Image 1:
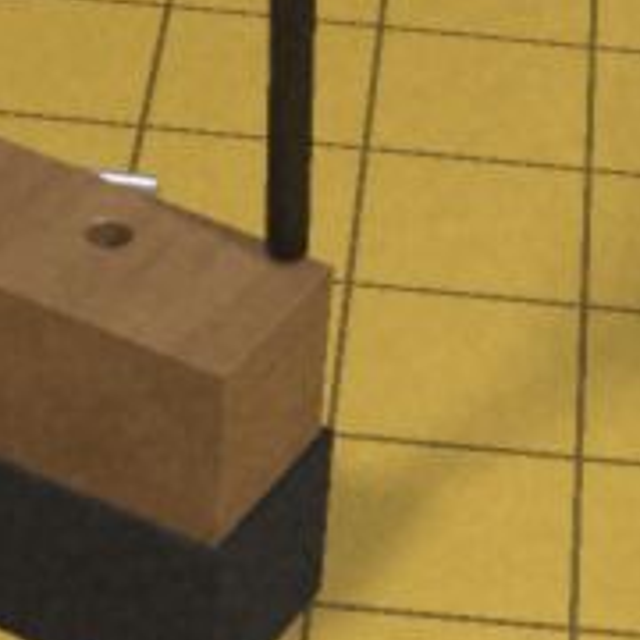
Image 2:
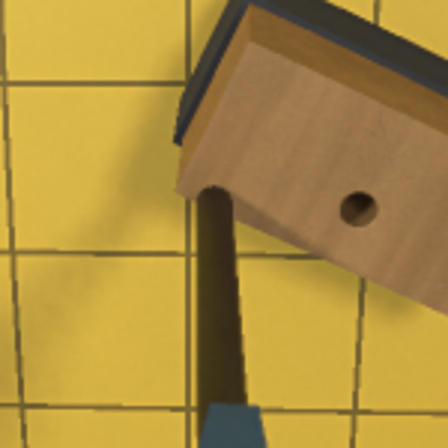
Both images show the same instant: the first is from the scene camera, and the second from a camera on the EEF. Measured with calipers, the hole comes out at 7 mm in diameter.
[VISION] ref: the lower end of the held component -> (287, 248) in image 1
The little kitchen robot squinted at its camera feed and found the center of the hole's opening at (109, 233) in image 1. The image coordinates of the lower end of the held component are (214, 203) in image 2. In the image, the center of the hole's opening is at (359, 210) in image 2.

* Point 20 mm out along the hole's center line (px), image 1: (113, 124)
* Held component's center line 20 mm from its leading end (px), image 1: (289, 141)
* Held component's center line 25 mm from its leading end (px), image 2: (215, 251)
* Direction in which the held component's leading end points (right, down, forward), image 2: [-0.02, -0.44, 0.90]
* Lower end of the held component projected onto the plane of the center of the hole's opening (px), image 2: (214, 200)
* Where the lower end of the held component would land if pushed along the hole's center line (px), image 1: (286, 256)
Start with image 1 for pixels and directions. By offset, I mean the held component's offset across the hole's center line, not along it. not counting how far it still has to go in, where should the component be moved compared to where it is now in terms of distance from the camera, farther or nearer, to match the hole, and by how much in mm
farther, 3.5 mm
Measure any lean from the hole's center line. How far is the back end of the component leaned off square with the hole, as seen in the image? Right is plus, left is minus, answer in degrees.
-2°
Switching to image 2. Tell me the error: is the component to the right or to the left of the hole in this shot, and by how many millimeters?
To the left, 26.6 millimeters
